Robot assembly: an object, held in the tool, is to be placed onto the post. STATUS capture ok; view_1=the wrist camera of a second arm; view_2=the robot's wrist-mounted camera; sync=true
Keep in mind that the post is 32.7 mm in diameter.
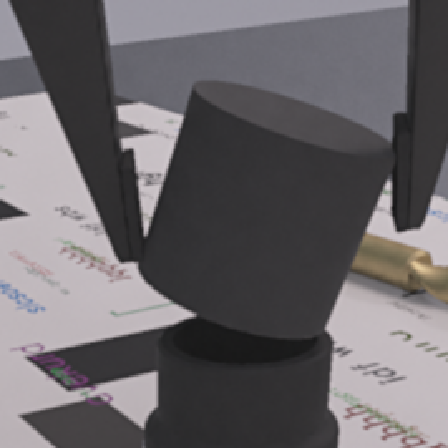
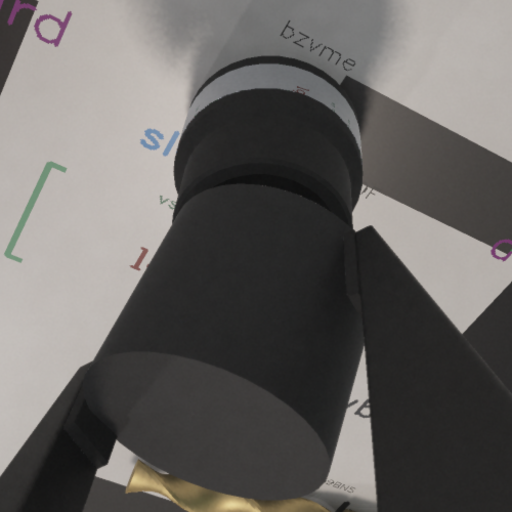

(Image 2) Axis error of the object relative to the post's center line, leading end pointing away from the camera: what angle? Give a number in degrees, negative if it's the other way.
-11

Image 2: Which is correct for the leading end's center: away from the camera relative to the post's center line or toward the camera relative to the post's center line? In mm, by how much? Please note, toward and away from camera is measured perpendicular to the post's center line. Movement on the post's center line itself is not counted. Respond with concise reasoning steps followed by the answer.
Image 2: leading end at (275, 262), post at (262, 235)
Image 1: leading end at (231, 294), post at (244, 337)
Let g be the gap along the axis, d the offset away from image 2's camera, and s the offset to the right in image 2
s ≈ 2.6 mm
In image 2 it looks 4.3 mm out along the axis: 0.63 g + 0.78 d - 0.01 s = 4.3
In image 1 it looks 7.7 mm out along the axis: 0.94 g + 0.29 d + 0.19 s = 7.7
Solving: g = 7.9 mm, d = -0.9 mm
=> 0.9 mm toward

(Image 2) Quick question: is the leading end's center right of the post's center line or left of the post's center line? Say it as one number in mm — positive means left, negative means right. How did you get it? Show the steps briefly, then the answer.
Leading end at (275, 262), post at (262, 235)
Gap along the axis ≈ 8.0 mm
Pushed straight on, it lands at (277, 232)
Its miss has a component of 14.5 px right
Scale that way ≈ 5.57 px/mm
Offset = 14.5 / 5.57 = 2.6 mm
=> -2.6

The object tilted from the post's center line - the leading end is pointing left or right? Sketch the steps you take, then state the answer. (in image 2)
Leading end at (275, 262)
30 mm back along its center line: (208, 420)
If it were straight, that would be at (263, 407)
The difference has a component of 54.2 px left
At about 7.2 px/mm, that's 54.2 / 7.2 = 7.5 mm
Its back end leans asin(7.5 / 30) = 14° that way, so its leading end points right
=> right
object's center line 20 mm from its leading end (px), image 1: (270, 187)
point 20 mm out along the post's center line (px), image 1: (248, 229)
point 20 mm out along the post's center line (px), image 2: (254, 315)
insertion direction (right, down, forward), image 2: [-0.01, -0.53, 0.85]
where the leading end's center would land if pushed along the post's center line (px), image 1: (230, 336)

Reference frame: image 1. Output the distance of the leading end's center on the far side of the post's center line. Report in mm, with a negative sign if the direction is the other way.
+0.6

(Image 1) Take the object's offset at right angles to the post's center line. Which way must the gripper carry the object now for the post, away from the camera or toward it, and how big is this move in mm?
Toward the camera, 0.6 mm.

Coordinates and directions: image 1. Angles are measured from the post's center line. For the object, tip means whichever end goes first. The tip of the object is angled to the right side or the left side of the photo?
It is angled to the left side.
